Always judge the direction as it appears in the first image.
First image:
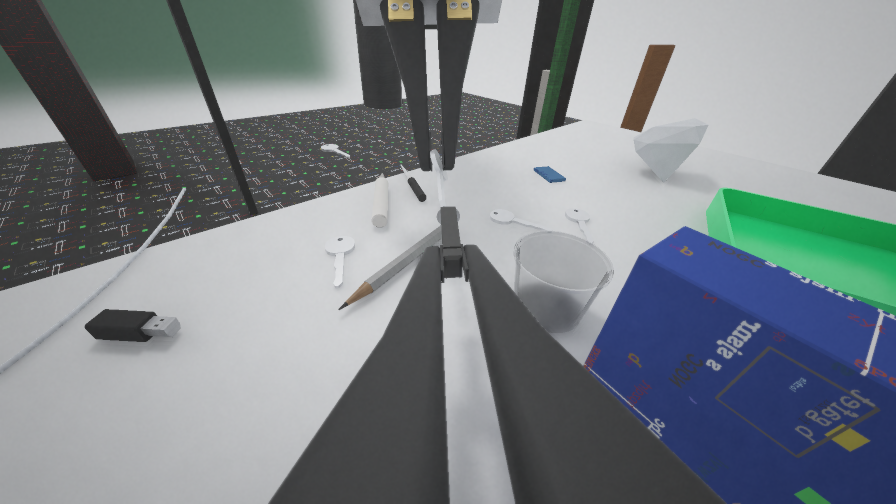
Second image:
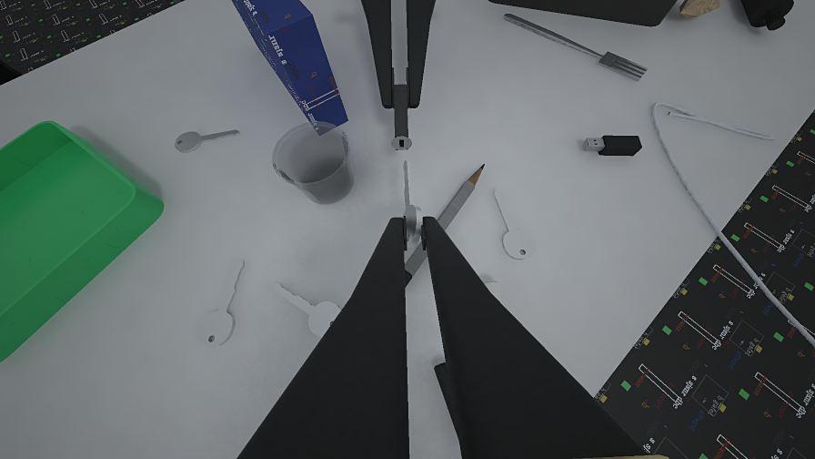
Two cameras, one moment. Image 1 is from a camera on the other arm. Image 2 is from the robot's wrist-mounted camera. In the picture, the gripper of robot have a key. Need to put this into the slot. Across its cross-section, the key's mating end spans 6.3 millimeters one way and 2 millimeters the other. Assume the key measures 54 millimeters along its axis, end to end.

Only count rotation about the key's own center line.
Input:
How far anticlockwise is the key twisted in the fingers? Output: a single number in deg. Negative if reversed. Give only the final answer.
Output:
23
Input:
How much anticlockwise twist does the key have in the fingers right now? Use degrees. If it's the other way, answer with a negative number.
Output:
23
